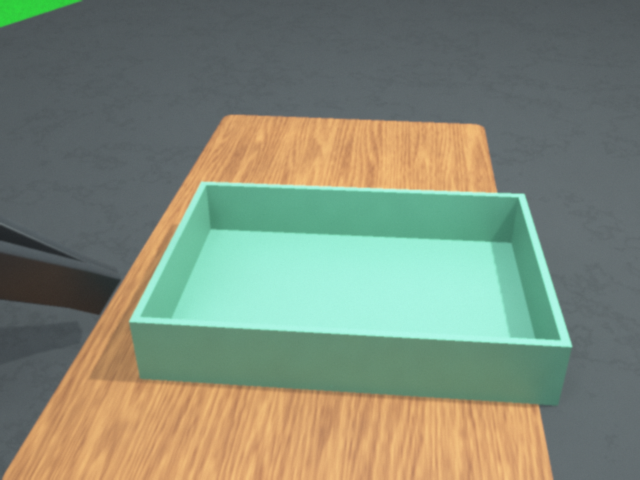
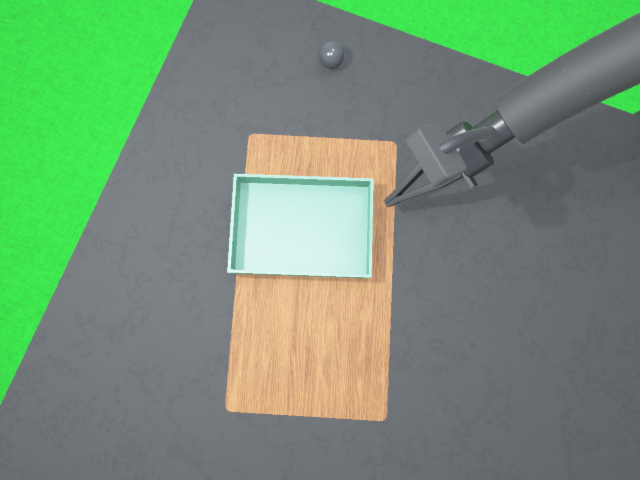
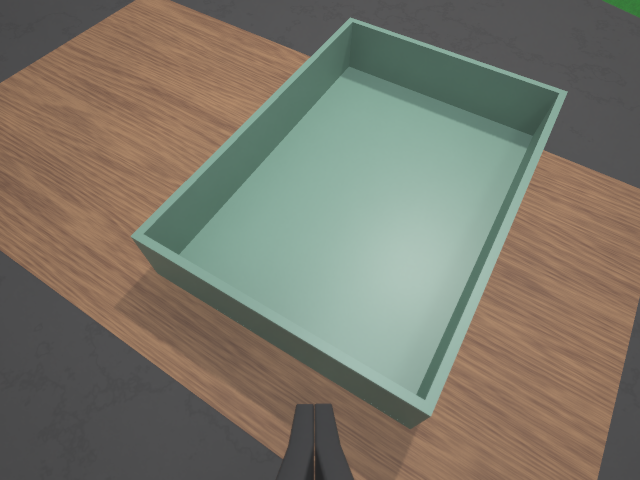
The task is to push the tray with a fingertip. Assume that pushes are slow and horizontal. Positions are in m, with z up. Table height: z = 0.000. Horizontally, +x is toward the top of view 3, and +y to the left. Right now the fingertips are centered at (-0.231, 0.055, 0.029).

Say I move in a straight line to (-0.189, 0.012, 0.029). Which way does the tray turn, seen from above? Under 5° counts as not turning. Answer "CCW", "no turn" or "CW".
CCW
